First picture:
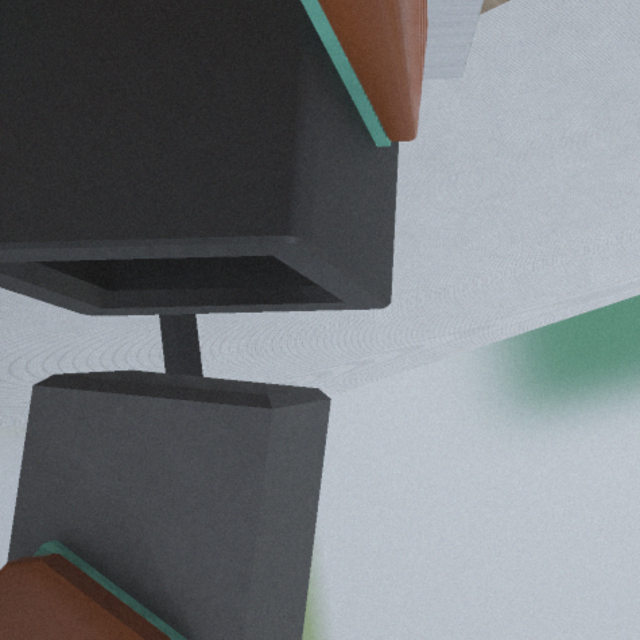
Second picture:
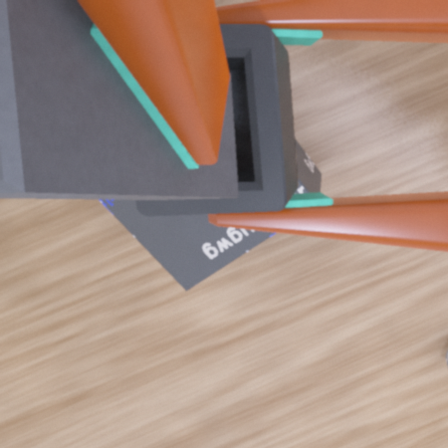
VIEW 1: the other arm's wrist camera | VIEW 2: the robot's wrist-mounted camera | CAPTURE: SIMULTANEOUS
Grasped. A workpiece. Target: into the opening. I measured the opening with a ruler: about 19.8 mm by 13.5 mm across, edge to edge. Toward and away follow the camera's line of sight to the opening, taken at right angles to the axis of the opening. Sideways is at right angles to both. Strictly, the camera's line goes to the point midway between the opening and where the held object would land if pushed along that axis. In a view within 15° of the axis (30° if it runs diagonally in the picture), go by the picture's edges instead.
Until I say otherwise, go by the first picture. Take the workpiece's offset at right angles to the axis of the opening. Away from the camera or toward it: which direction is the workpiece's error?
Toward the camera.

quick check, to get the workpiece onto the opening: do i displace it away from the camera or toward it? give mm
away from the camera, 1.3 mm

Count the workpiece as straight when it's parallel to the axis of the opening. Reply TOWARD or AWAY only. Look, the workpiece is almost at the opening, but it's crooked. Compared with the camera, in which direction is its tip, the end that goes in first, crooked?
TOWARD

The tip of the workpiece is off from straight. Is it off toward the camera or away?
toward

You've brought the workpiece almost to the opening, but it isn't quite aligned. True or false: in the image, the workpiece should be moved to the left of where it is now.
True

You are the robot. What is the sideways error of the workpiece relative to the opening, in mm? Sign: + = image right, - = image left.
+2.0 mm

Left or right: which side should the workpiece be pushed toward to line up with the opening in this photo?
left
